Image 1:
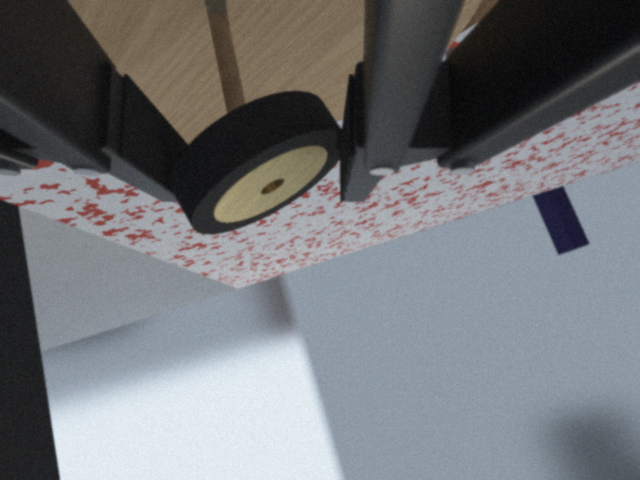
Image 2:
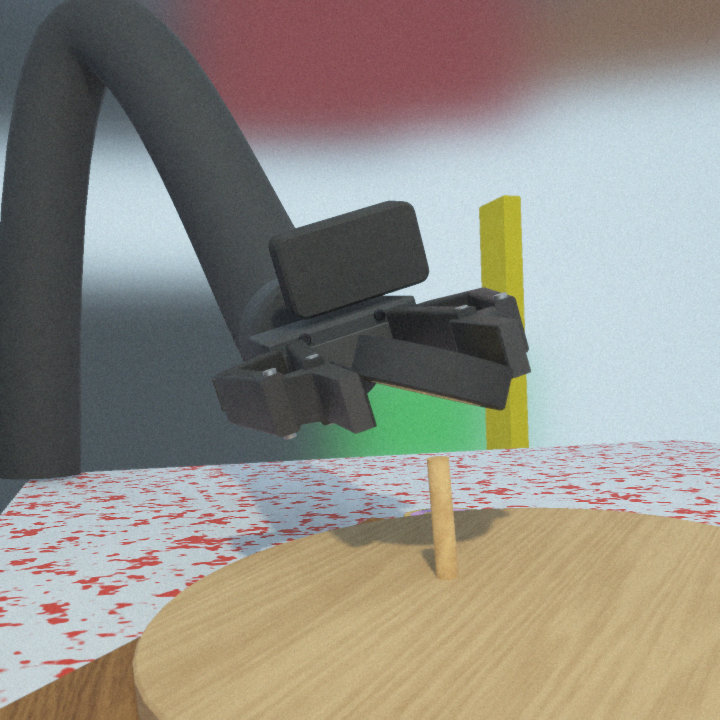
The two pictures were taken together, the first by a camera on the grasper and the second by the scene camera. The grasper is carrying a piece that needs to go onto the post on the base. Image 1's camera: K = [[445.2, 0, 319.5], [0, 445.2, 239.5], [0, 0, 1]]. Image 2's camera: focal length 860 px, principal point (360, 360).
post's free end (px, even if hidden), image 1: (238, 117)
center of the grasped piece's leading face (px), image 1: (249, 149)
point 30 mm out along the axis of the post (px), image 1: (256, 209)
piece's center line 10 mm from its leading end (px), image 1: (268, 179)
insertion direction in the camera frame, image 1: [-0.21, -0.97, 0.15]
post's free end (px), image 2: (437, 458)
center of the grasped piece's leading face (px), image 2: (426, 393)
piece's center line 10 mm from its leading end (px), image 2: (433, 361)
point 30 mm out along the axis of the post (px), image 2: (429, 353)
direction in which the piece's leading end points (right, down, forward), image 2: [-0.22, 0.97, -0.04]
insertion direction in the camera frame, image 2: [0.09, 0.99, 0.07]
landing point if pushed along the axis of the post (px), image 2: (430, 448)
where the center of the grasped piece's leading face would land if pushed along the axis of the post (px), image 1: (238, 93)
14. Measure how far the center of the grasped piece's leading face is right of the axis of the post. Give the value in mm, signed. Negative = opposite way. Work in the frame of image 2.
-2
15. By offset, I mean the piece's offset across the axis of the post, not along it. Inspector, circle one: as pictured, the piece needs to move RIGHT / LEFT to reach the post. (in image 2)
Right
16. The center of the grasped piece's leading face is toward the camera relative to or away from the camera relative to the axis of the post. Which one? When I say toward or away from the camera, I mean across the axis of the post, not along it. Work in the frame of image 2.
away
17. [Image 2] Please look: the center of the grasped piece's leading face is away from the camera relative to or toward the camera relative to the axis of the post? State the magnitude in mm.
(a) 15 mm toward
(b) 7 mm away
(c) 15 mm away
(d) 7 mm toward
c
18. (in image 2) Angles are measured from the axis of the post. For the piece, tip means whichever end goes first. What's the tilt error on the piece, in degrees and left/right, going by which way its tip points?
17° left
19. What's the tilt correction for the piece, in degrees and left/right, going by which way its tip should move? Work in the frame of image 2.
17° right
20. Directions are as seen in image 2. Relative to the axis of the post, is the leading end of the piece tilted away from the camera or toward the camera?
toward
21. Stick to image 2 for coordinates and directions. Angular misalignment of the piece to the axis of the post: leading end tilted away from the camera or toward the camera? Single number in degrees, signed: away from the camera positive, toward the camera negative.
-8
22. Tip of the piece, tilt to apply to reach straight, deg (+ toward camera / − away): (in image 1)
4°
